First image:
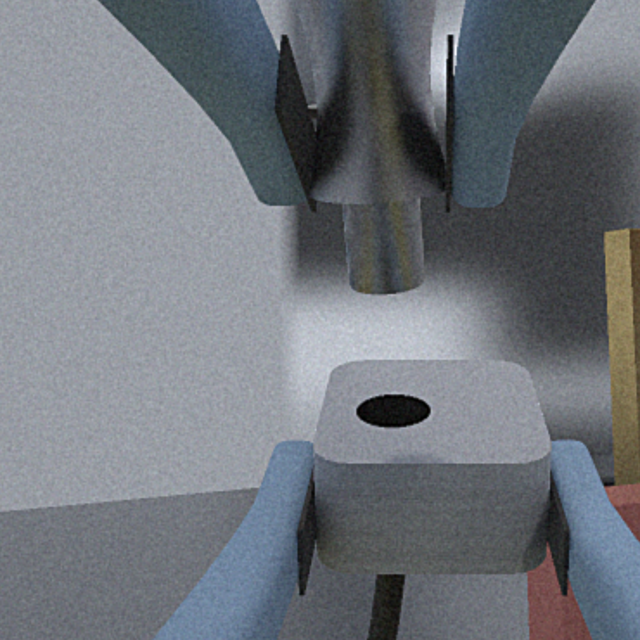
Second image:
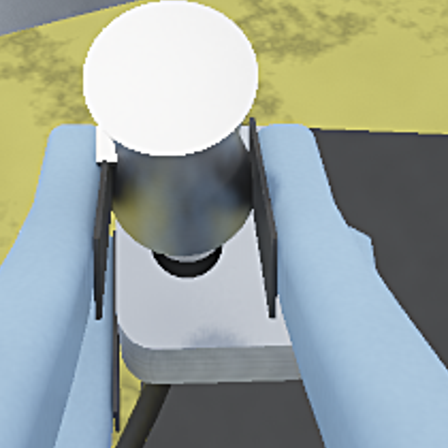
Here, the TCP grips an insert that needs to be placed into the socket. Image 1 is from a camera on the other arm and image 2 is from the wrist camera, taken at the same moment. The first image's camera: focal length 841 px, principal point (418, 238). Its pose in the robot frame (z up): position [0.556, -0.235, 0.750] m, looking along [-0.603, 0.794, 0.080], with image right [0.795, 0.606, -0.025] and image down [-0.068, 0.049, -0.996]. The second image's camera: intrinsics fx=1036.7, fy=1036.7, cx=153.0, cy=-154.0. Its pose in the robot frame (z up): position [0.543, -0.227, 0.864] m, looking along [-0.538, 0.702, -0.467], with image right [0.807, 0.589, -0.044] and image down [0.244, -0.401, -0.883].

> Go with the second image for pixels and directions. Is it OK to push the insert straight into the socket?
Not yet. Tilt the insert's back end 3° right, pivoting on its leading end. Shift the insert 6.6 mm to the far side. Then push it straight in.
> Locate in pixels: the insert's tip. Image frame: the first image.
(387, 283)
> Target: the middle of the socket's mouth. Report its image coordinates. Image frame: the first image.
(393, 410)
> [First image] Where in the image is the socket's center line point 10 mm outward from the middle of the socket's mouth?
(393, 347)
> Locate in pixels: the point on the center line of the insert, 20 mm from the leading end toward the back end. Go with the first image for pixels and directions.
(376, 135)
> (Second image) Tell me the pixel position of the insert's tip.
(187, 224)
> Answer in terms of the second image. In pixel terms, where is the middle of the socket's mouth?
(186, 241)
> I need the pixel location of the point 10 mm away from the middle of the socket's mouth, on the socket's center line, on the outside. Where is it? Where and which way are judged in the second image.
(187, 214)
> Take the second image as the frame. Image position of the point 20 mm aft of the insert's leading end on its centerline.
(179, 156)
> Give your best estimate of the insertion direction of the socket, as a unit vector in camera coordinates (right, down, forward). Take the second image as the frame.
[0.01, 0.68, 0.73]
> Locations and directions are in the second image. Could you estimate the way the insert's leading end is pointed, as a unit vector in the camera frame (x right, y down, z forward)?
[0.07, 0.68, 0.73]
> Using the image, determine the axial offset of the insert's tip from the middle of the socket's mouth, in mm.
22.1
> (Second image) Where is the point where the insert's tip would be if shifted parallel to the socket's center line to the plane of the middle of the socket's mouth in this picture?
(185, 285)
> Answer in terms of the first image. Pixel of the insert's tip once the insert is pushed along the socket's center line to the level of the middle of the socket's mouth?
(388, 431)
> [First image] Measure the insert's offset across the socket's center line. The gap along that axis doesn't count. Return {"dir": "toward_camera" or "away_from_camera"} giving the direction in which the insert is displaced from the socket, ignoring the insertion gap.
{"dir": "toward_camera"}
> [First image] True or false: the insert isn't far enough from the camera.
True
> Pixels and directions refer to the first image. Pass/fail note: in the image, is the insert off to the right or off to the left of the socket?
Off to the left
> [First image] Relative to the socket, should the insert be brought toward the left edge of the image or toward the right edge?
It should be brought toward the right edge.
